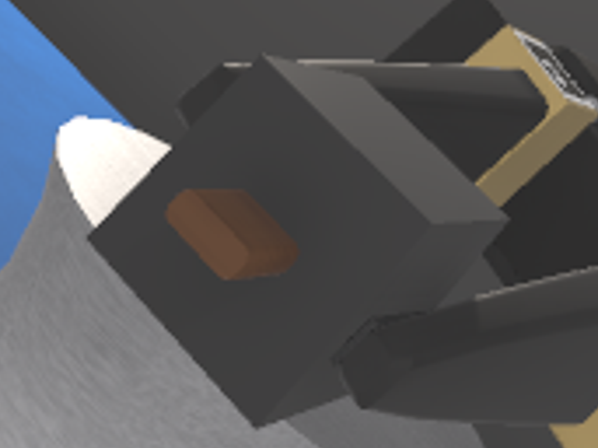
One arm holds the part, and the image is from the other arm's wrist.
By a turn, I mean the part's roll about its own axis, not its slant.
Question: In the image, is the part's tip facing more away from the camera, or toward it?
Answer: Toward

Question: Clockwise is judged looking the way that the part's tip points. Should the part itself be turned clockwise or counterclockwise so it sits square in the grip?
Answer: Counterclockwise

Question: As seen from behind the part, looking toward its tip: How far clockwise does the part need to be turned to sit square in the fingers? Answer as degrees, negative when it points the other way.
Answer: -8

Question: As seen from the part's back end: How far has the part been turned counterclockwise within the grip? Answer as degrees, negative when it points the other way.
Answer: -8

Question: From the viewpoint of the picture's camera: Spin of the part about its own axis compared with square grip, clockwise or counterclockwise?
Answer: Counterclockwise
